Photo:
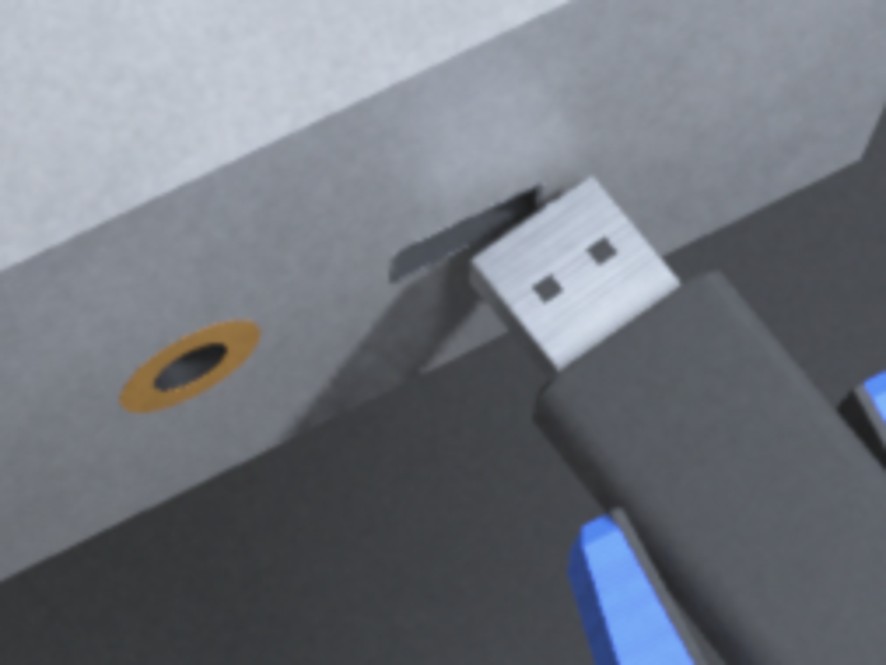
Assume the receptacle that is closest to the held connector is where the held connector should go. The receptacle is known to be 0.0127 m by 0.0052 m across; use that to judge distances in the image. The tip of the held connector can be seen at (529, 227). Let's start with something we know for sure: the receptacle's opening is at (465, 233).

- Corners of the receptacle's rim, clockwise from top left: (396, 253), (538, 184), (532, 214), (393, 281)
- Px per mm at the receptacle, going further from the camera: 4.4
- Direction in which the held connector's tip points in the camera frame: [-0.58, -0.78, 0.21]
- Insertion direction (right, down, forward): [-0.47, -0.85, 0.23]
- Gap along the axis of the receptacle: 1.9 mm
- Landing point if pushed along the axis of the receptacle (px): (517, 208)
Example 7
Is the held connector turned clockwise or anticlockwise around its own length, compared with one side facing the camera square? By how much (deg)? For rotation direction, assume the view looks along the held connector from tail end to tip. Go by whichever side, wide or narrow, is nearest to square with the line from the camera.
Clockwise, 17 degrees
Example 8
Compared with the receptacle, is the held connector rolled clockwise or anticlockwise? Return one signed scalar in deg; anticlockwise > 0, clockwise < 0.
+3
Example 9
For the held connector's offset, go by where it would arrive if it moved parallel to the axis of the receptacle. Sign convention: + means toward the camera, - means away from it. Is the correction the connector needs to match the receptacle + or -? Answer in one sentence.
The correction is +.
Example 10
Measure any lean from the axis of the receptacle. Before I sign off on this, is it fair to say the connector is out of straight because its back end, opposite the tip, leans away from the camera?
Yes
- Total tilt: 8 degrees
